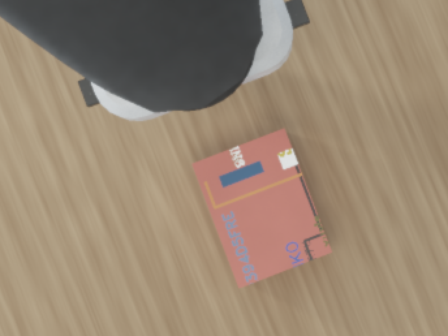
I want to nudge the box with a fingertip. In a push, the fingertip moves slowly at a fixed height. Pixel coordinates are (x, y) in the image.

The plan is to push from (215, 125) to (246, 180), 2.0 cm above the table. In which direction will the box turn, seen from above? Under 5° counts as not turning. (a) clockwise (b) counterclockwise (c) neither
c
